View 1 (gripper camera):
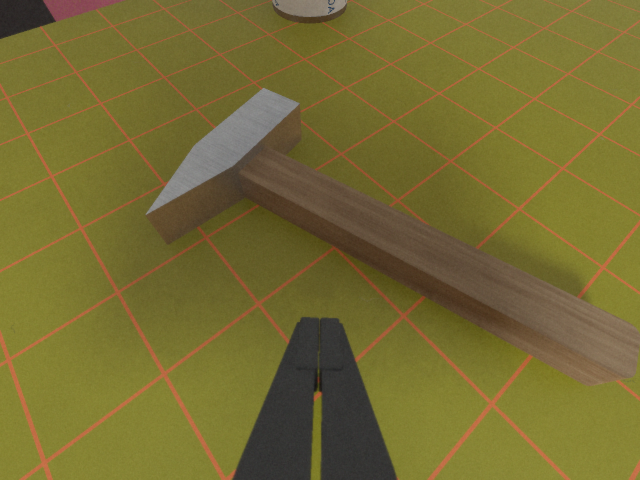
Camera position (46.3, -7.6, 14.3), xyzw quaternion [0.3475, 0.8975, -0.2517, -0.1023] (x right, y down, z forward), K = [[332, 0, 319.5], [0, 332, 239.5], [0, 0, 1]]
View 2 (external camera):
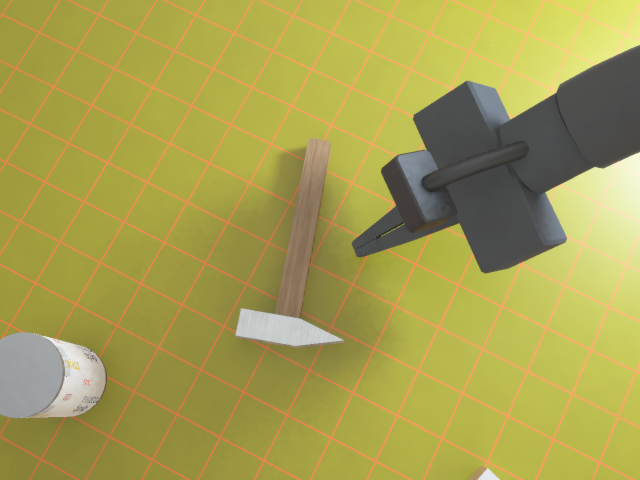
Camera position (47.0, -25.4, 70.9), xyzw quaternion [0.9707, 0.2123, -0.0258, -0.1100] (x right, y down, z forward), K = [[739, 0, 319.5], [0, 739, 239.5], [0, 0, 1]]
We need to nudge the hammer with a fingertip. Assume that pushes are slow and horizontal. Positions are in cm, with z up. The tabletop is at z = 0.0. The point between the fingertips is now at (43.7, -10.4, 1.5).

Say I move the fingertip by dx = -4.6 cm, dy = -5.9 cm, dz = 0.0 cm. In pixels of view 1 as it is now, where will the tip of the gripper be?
(307, 181)

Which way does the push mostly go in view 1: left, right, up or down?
up

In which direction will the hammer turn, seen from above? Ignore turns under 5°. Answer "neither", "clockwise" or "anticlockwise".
anticlockwise

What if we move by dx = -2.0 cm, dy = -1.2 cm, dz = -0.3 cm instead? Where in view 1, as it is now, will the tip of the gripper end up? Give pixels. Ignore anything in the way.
(335, 279)
